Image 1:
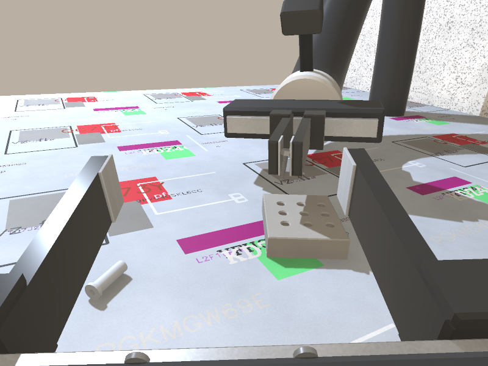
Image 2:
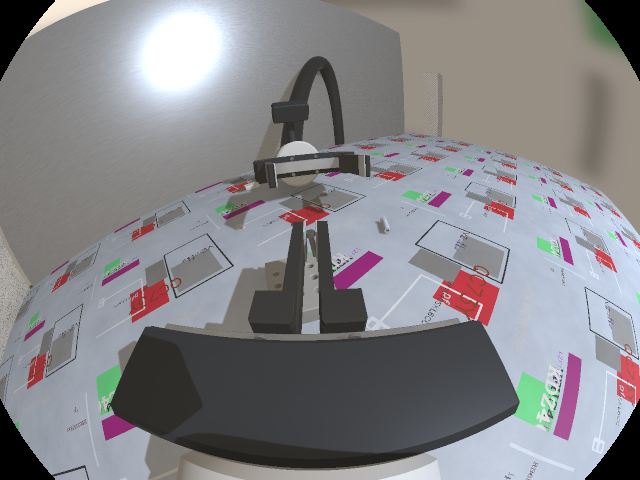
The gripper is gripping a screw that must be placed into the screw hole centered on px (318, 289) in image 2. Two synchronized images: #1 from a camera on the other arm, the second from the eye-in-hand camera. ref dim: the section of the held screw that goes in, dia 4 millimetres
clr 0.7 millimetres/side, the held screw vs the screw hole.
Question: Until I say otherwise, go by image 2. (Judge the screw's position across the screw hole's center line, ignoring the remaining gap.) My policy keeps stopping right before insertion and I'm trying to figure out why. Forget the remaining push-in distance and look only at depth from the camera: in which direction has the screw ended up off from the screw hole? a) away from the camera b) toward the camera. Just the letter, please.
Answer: a

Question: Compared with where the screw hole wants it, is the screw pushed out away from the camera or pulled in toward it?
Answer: Pushed out

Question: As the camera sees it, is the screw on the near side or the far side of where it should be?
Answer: the far side

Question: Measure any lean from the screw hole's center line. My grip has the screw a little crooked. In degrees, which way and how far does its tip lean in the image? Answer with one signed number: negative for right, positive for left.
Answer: -5°

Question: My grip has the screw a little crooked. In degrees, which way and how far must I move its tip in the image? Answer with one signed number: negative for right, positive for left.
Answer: 5°
